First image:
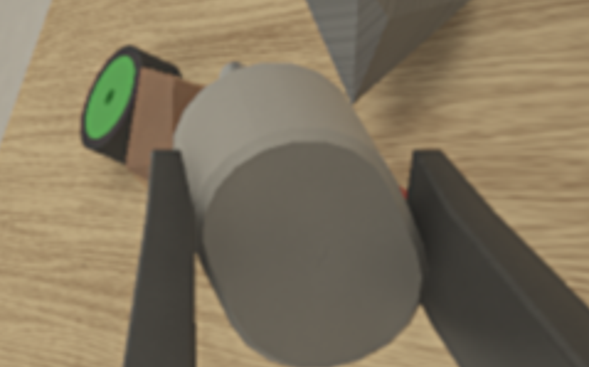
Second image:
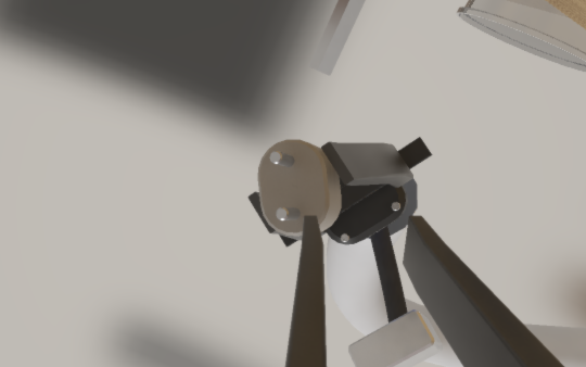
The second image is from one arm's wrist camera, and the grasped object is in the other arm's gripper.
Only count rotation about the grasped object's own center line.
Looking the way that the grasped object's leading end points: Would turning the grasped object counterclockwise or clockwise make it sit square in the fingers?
Clockwise
